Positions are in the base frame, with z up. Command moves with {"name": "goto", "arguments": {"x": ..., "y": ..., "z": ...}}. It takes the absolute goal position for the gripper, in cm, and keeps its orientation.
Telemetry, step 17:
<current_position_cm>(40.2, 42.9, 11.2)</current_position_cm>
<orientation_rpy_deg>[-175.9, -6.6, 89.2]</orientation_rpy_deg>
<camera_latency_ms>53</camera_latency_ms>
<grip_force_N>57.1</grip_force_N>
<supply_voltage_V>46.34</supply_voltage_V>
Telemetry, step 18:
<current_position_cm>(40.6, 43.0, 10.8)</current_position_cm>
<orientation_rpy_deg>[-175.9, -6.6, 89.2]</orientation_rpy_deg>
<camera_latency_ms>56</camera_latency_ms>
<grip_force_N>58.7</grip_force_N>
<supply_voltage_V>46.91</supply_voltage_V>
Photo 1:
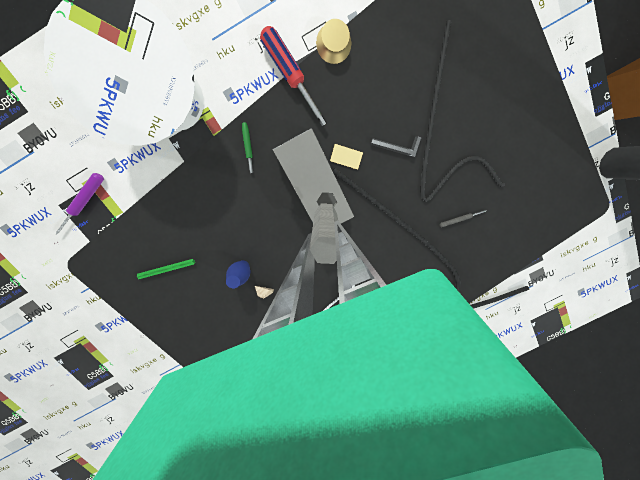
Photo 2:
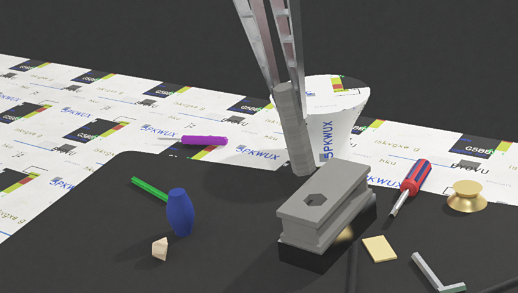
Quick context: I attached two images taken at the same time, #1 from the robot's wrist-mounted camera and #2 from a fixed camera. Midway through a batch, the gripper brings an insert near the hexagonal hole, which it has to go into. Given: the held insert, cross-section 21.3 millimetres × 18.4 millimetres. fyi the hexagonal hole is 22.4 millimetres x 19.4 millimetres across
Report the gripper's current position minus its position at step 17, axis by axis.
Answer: (0.4, 0.1, -0.4)
